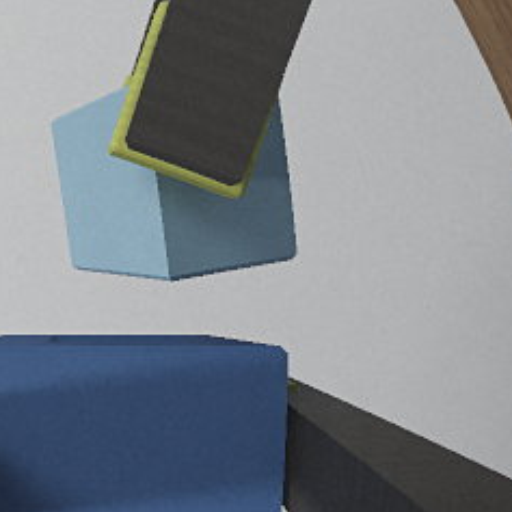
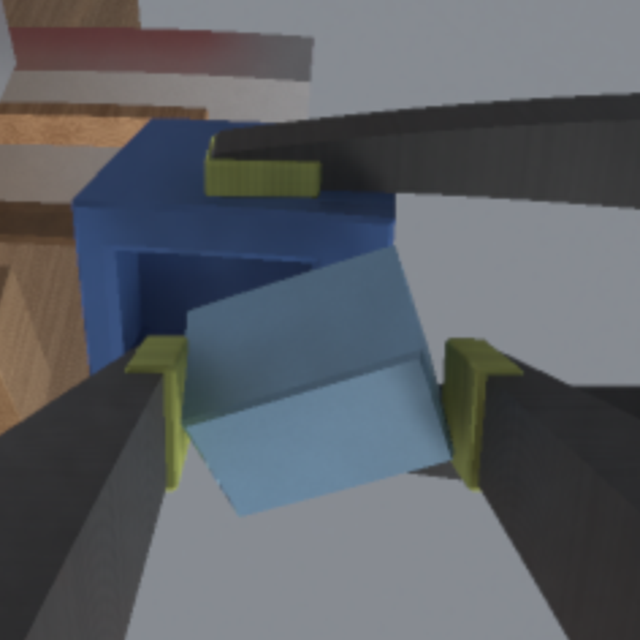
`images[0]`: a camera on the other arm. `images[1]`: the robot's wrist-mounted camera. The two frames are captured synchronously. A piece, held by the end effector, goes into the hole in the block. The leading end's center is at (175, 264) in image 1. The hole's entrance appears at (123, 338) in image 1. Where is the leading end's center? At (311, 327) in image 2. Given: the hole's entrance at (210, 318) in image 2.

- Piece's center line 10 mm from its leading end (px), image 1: (168, 208)
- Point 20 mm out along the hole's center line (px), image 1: (122, 242)
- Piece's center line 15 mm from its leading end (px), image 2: (317, 381)
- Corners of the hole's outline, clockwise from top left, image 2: (112, 254), (311, 267), (306, 381), (121, 365)
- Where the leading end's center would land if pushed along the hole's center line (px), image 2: (318, 293)
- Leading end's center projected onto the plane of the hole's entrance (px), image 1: (175, 342)
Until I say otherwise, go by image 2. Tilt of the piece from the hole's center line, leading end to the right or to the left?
Left
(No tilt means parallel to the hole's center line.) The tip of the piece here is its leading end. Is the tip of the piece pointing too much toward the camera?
Yes
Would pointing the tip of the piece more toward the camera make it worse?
Yes
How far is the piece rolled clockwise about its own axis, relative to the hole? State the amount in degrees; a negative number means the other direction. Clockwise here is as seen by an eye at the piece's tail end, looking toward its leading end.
-21
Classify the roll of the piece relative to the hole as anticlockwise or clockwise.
Anticlockwise
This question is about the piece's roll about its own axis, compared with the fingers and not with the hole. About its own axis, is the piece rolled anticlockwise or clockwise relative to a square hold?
Anticlockwise
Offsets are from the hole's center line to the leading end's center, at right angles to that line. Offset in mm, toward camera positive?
13 mm
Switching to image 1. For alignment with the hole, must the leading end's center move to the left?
Yes
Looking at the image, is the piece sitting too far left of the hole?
No
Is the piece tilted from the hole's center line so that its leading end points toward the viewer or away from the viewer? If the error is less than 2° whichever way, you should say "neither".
Away
